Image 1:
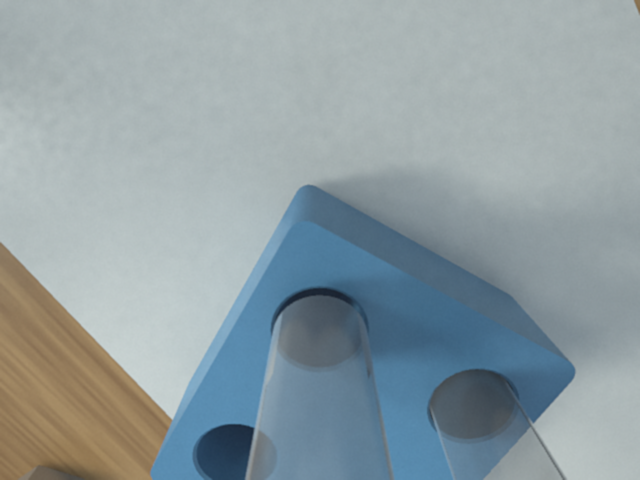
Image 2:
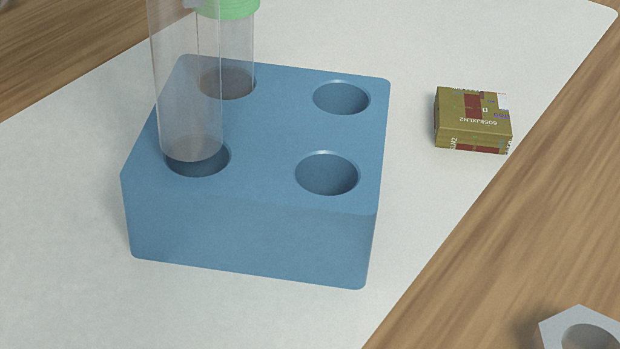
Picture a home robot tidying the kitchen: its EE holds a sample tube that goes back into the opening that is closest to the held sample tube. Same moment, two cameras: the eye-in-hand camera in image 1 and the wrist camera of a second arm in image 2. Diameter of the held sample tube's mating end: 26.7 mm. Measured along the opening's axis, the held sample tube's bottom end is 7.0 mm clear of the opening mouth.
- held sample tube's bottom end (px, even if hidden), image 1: [320, 336]
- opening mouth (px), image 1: [319, 330]
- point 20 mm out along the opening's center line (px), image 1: [319, 370]
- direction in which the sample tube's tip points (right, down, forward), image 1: [0.00, -0.33, 0.94]
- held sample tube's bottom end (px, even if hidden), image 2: [191, 143]
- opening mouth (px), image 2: [197, 154]
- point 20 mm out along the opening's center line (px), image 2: [195, 118]
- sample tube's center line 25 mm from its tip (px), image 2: [188, 95]
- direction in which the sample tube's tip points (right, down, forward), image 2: [-0.06, 0.75, 0.65]
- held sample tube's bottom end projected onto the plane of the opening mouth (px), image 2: [192, 155]
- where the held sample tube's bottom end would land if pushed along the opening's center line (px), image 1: [320, 323]
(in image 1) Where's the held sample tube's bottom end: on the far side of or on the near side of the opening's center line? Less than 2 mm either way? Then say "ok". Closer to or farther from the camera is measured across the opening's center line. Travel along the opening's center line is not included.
near side
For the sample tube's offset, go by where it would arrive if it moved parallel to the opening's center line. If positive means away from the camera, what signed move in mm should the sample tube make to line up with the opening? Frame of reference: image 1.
+2.4 mm
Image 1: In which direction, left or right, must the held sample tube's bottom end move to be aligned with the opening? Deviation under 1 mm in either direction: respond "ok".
ok
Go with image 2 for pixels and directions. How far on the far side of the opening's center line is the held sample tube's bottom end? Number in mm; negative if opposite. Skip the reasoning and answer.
-0.5
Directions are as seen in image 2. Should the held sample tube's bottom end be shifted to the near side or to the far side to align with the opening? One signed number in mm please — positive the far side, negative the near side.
+0.5
